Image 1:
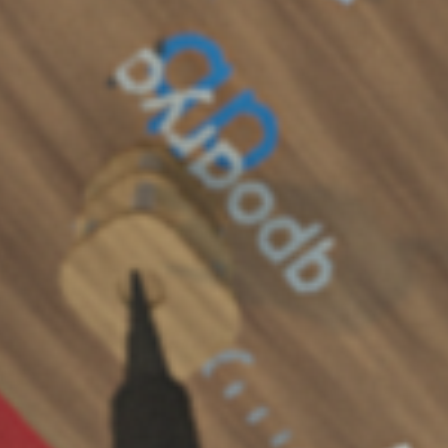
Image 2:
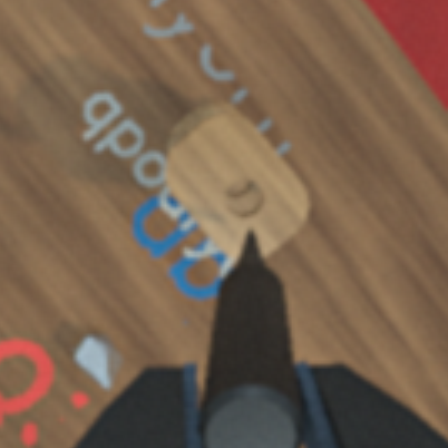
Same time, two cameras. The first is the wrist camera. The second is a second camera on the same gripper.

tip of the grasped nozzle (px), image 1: (135, 272)
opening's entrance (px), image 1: (142, 291)
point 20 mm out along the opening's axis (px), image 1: (137, 334)
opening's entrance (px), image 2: (244, 198)
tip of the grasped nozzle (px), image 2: (250, 232)
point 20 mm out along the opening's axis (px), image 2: (252, 214)
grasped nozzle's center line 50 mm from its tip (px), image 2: (251, 293)
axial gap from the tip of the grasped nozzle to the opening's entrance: 0.0073 m
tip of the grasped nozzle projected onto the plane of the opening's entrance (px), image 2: (247, 225)
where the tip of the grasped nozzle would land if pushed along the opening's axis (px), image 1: (137, 258)

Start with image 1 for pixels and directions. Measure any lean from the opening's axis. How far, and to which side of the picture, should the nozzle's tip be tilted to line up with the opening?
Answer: 5.3° to the right

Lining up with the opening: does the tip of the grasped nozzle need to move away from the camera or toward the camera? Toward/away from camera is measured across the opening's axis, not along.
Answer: away

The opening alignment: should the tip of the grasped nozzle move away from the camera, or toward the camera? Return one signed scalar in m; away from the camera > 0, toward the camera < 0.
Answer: 0.0068
